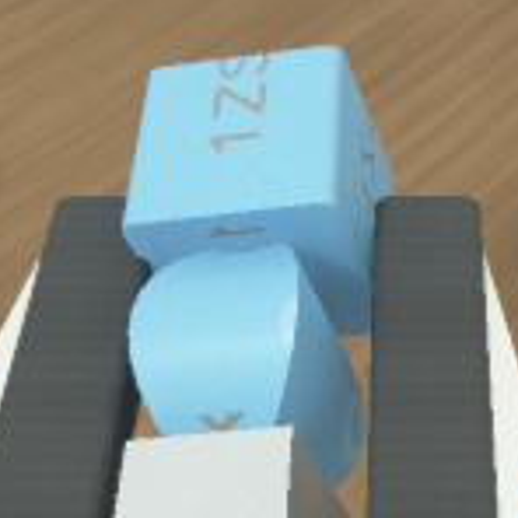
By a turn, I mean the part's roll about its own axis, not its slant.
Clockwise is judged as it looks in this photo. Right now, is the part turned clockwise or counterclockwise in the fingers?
counterclockwise
